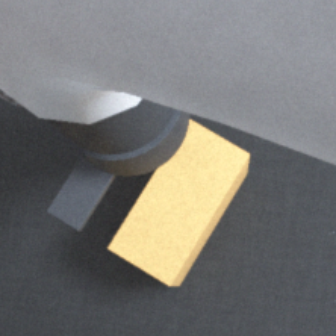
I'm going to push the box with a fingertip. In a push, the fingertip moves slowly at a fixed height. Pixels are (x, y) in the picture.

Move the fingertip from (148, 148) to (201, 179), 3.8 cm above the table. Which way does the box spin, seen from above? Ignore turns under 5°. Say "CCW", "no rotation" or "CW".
CW
